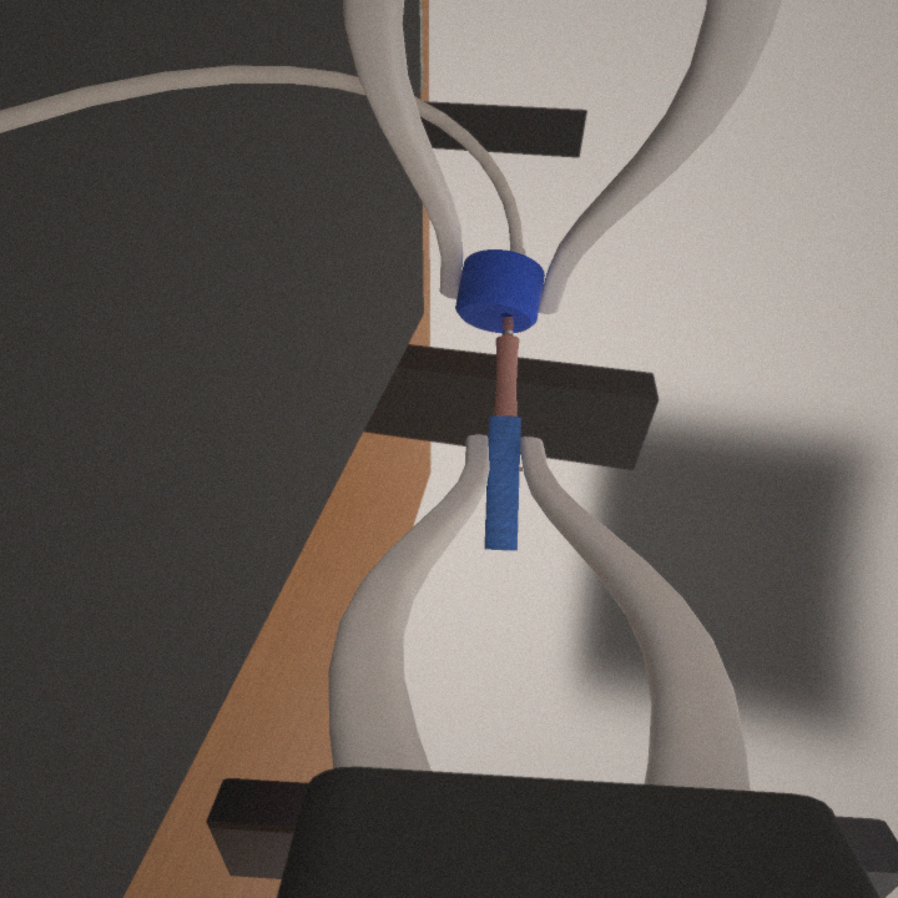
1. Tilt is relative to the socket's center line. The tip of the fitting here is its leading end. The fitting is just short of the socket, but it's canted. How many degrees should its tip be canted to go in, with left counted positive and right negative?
-8°
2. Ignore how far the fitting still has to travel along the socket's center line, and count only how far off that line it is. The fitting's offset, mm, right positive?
1.0 mm
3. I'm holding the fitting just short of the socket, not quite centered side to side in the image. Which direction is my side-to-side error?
Rightward.
